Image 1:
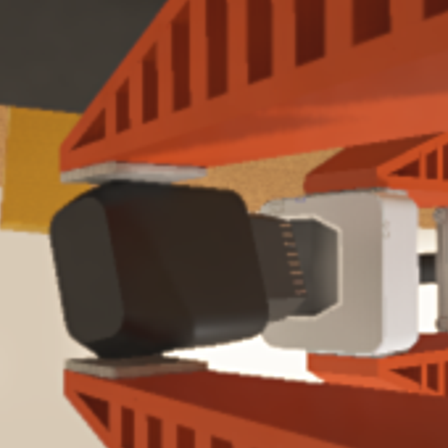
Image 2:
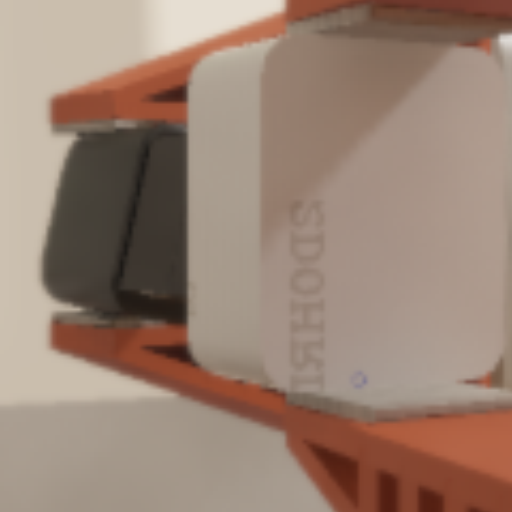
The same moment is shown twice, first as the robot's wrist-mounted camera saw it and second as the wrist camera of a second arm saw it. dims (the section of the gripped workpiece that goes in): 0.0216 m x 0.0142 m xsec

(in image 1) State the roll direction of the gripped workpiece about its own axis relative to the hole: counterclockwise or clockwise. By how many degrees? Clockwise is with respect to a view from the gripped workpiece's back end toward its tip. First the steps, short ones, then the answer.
Across its tip, its midline runs from [256, 215] to [279, 321]
Matched to the hole, that would run from [266, 213] to [268, 322]
So it's rolled about 13° counterclockwise
Final answer: 13° counterclockwise
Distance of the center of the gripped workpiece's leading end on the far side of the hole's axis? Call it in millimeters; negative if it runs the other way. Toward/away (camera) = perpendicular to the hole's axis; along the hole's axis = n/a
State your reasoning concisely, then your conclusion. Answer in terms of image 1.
Tip at [267, 267], hole at [307, 267]
Gap along the axis ≈ 26.2 mm
Pushed straight in, it lands at [334, 266]
Its miss has a component of 26.4 px towards the camera
Scale that way ≈ 4.2 px/mm
Offset = 26.4 / 4.2 = 6.3 mm
Final answer: -6.3
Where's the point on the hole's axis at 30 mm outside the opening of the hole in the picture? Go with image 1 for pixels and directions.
[229, 268]
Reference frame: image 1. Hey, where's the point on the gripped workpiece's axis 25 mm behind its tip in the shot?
[188, 269]
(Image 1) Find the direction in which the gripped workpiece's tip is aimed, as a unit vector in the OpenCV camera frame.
[0.76, -0.03, 0.65]
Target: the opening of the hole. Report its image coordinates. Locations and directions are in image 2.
[289, 226]
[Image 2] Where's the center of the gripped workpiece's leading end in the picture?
[230, 225]
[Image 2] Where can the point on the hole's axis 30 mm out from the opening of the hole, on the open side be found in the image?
[174, 224]
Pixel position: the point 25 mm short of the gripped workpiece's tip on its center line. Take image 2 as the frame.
[151, 224]
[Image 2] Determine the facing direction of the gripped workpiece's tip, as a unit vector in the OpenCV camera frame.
[0.49, 0.00, -0.87]
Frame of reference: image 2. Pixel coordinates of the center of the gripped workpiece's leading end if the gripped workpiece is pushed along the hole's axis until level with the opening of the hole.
[336, 227]
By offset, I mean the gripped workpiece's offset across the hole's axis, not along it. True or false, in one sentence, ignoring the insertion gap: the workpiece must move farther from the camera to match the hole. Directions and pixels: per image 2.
False, it must not move farther from the camera.
